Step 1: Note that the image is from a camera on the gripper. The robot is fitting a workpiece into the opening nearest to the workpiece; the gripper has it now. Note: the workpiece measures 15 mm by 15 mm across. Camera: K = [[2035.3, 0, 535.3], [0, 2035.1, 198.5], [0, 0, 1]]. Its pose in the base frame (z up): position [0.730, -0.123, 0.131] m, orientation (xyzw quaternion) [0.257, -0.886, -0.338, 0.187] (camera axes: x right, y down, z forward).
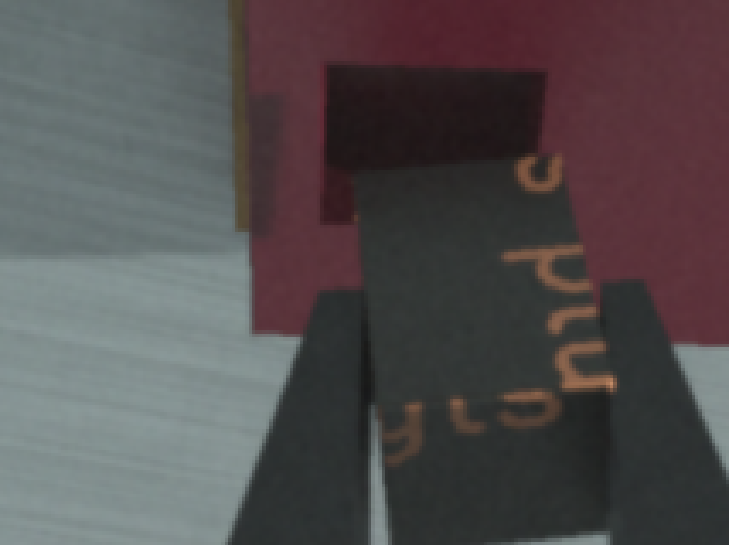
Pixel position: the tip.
(459, 239)
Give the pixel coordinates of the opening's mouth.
(430, 149)
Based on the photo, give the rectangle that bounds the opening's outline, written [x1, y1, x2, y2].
[319, 62, 548, 230]
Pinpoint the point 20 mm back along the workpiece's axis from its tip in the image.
(492, 436)
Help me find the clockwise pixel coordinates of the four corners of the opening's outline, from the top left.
(321, 62), (548, 70), (530, 230), (319, 224)
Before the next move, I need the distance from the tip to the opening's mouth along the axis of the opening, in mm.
9.1 mm
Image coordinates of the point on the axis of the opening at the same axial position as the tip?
(430, 233)
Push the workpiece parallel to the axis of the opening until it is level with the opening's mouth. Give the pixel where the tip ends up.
(458, 155)
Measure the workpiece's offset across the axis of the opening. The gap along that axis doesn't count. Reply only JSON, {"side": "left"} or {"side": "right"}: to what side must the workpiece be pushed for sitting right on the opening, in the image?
{"side": "left"}
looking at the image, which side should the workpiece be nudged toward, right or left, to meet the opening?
left
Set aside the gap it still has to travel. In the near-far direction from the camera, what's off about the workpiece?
It's too far from the camera.
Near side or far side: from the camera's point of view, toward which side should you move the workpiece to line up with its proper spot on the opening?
Near side
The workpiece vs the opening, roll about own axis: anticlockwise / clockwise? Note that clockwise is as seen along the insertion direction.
Anticlockwise
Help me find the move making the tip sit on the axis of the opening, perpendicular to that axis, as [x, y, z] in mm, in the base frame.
[2.2, 0.7, -0.3]
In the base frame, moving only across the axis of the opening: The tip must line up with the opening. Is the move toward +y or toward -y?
+y
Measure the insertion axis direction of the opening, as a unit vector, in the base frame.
[-0.10, -0.06, -0.99]
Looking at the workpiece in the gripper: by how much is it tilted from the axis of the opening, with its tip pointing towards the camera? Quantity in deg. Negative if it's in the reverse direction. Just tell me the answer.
-4
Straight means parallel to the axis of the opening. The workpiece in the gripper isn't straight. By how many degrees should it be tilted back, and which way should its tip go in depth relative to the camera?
4°, tip toward the camera
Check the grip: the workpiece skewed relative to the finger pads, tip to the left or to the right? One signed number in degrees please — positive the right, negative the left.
-6
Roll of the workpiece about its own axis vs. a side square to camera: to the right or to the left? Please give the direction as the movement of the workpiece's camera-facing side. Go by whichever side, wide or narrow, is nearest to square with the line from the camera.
Right
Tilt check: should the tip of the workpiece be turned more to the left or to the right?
right
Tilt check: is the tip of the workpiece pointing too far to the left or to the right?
left
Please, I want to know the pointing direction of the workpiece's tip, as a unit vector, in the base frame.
[-0.06, 0.05, -1.00]
